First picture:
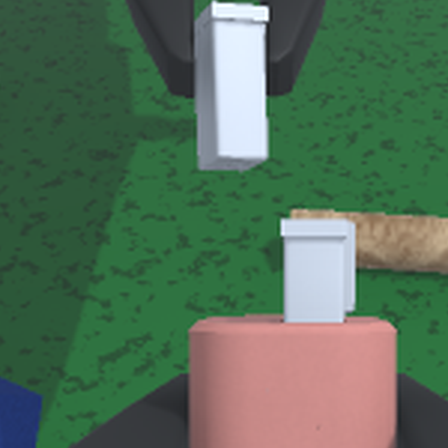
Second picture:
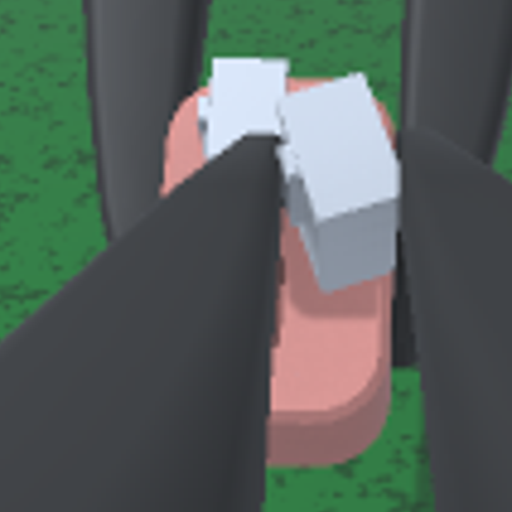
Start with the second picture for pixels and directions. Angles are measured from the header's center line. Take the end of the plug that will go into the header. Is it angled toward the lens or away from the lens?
Away from the lens
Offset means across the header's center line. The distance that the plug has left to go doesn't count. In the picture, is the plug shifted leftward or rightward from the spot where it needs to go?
It's shifted rightward.
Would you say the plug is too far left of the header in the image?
No
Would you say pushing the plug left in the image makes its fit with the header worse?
No
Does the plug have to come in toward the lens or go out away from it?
out
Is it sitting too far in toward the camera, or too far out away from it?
Too far in toward the camera
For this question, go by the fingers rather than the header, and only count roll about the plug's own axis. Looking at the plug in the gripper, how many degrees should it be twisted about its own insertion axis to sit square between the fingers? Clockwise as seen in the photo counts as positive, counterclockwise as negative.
17°
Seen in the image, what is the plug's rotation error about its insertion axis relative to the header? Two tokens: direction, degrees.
anticlockwise 21
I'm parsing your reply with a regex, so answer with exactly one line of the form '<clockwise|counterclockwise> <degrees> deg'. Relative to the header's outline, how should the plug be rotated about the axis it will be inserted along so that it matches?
clockwise 21 deg
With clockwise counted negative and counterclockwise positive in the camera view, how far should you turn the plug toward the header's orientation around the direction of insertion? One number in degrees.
-21°
